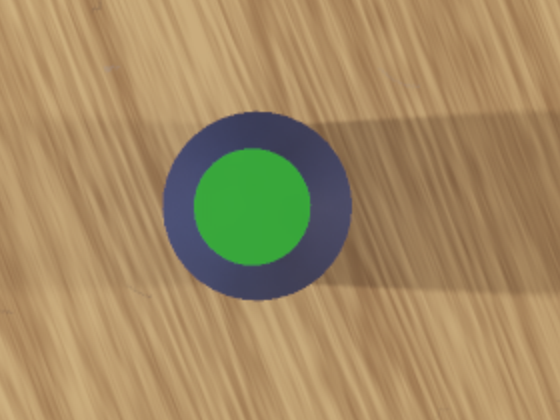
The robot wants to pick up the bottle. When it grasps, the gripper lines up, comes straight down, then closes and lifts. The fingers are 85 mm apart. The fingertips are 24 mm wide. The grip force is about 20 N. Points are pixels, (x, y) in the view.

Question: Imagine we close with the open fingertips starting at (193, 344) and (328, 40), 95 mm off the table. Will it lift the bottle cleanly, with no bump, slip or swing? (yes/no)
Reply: yes
